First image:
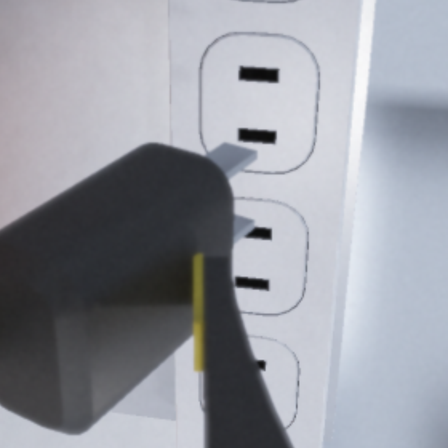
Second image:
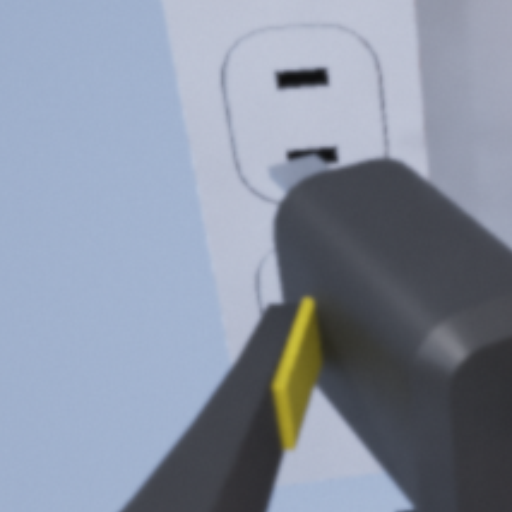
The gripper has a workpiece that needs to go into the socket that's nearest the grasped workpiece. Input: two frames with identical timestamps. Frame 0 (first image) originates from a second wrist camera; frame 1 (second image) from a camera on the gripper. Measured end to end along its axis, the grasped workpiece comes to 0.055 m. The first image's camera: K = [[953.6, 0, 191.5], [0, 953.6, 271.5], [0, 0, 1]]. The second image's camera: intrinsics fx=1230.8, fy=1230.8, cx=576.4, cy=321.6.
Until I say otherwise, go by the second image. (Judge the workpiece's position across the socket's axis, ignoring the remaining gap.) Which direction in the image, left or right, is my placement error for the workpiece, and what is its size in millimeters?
Left, 1.9 mm
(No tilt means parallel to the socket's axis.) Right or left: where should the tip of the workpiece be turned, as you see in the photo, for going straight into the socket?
right
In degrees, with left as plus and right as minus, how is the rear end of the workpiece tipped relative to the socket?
-21.2°
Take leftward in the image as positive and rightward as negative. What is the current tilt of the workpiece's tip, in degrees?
21.2°
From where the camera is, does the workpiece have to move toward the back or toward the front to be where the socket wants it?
back
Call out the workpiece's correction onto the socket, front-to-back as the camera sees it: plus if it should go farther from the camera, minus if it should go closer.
+0.8 mm
